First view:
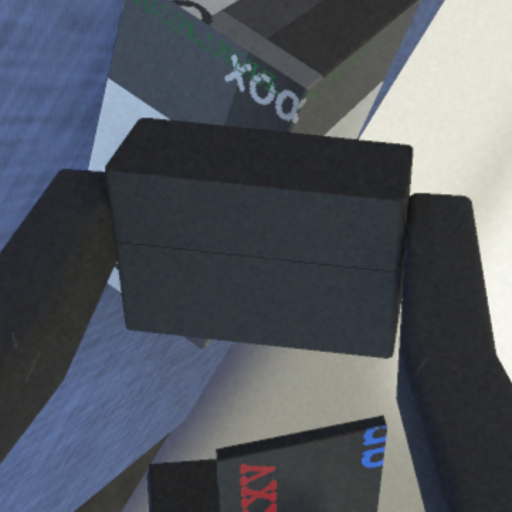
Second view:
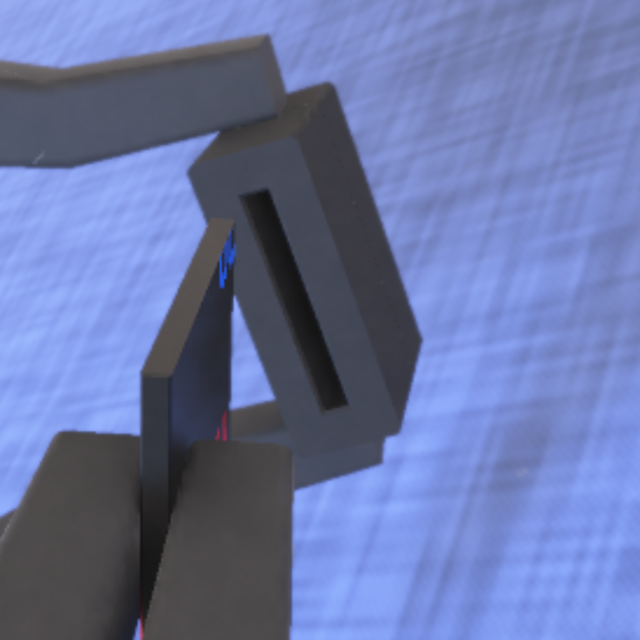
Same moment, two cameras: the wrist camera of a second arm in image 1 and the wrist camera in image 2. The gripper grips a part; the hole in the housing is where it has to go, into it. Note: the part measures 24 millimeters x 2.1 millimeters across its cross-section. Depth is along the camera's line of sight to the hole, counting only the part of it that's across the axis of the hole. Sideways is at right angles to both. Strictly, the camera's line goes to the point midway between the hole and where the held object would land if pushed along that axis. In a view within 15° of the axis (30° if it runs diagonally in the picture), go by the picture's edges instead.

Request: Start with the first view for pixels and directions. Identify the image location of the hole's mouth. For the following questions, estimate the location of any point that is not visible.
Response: (268, 311)
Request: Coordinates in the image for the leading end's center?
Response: (303, 436)
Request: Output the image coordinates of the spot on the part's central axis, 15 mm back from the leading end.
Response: (301, 497)
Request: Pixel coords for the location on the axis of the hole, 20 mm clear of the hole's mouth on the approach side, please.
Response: (270, 418)
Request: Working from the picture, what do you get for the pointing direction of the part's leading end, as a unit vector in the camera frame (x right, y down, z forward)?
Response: [0.10, -0.81, -0.58]
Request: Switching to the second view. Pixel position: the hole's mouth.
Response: (297, 304)
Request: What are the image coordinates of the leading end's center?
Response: (220, 346)
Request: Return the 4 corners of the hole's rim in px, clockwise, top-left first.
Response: (242, 197), (268, 190), (348, 406), (324, 412)
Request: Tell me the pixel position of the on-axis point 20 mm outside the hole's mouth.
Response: (258, 386)
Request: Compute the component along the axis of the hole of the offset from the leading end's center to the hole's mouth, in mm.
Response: 21.3 mm
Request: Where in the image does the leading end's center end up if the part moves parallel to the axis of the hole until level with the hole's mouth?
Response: (267, 264)
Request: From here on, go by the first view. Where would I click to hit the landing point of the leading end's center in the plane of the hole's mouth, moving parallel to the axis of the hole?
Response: (304, 323)
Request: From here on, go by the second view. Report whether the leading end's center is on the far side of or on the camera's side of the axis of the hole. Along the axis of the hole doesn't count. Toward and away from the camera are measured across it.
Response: Camera's side
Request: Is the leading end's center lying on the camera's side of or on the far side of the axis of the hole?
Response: Camera's side
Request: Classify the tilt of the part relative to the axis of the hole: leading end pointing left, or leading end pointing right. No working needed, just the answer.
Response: Left
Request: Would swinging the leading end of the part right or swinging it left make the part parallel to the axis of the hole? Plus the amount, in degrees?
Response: Right, 4°
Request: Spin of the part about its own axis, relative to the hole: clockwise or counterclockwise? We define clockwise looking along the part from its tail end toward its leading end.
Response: Clockwise
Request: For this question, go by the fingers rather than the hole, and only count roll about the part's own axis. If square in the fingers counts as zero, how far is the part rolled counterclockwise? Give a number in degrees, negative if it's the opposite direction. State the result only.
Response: 0
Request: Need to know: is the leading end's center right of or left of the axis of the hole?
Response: Left
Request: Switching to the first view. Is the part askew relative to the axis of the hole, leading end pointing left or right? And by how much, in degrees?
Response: Right, 1°
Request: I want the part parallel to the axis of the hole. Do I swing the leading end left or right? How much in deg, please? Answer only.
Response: Left, 1°
